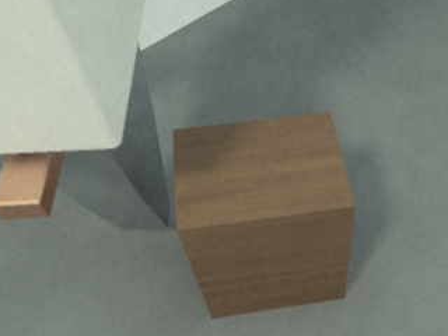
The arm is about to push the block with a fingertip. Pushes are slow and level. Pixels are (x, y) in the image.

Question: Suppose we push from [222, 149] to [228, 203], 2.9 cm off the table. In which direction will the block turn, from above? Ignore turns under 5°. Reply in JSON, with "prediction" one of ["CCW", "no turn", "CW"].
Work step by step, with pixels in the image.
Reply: In the image, it goes mostly down.
The center of mass is at [267, 222].
The push's line passes left of the center of mass.
Pushing down, left of the center of mass, turns it counterclockwise.
Answer: {"prediction": "CCW"}
